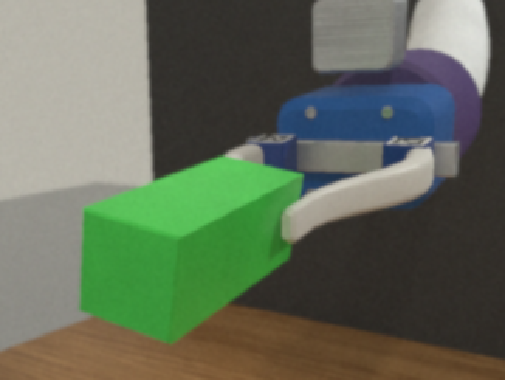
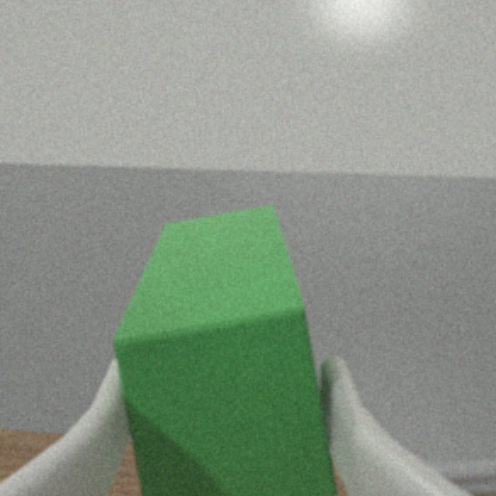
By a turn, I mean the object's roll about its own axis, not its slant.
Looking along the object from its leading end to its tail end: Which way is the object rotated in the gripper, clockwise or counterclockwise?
clockwise
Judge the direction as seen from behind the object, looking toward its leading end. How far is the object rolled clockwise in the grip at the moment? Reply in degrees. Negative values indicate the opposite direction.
-10
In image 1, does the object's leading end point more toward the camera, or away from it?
toward
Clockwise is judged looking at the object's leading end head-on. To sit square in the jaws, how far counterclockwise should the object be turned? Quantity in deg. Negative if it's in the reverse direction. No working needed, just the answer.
10
